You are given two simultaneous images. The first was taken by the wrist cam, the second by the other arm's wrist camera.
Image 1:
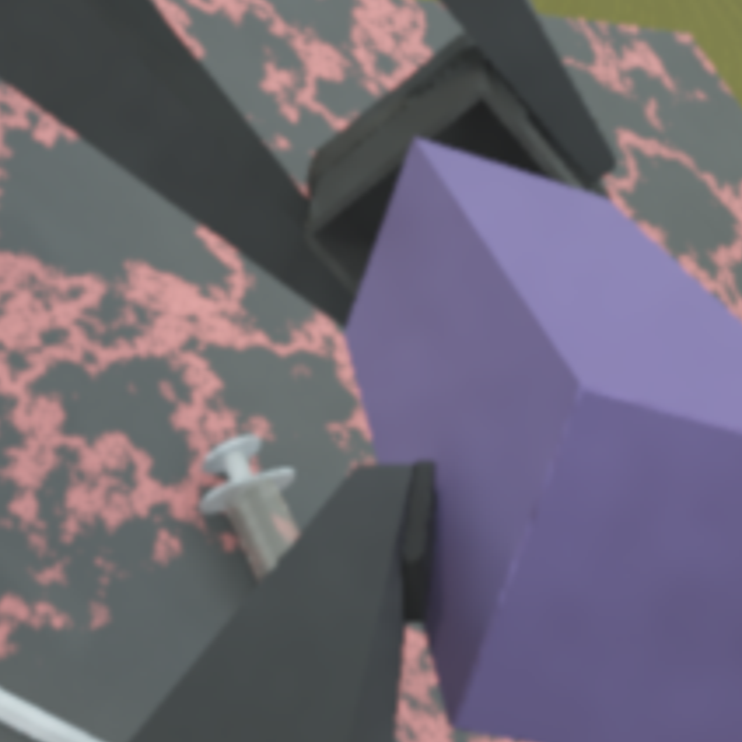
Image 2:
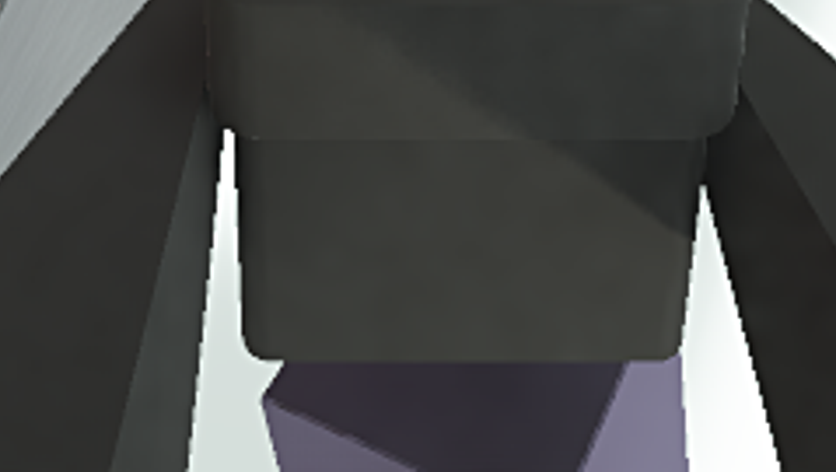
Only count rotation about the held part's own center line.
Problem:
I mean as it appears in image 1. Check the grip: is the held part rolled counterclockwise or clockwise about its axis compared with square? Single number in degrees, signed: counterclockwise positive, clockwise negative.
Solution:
-21

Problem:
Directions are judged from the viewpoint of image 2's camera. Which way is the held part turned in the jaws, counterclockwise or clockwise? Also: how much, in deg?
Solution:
counterclockwise, 21°
